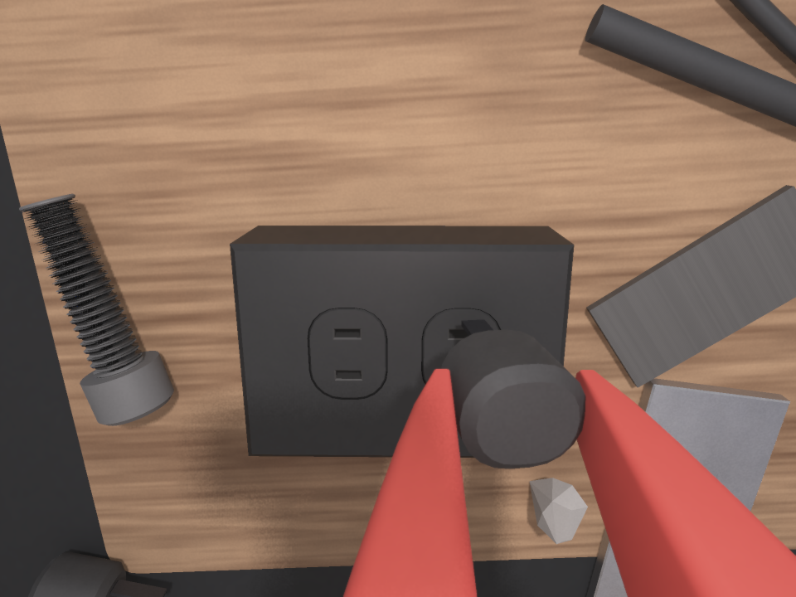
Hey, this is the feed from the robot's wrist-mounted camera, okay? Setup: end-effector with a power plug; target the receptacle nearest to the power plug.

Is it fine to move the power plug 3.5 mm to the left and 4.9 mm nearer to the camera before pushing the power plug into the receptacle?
Not yet. That move goes the wrong way. Tilt the power plug's tail end 8.6 degrees to the left and 2.3 degrees nearer to the camera, pivoting on its tip. Move the power plug 3.5 mm to the left and 4.9 mm further from the camera. Then push it straight in.
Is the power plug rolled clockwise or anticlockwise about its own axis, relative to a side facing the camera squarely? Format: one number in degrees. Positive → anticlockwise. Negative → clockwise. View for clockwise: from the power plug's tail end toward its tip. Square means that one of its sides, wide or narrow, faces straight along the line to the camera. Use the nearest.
-34.7
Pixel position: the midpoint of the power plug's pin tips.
(471, 344)
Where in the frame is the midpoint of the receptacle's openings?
(461, 355)
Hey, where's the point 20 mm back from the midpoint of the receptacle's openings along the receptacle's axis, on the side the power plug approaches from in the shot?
(468, 385)
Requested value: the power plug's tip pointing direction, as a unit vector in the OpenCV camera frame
[-0.14, -0.28, 0.95]
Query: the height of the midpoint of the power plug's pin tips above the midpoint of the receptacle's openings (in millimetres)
5.8 mm
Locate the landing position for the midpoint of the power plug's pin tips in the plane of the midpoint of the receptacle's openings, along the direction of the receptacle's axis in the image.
(469, 336)
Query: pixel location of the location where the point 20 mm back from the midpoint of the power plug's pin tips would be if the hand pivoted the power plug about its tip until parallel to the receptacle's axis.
(480, 374)
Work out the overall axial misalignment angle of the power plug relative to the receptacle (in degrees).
8.9 degrees
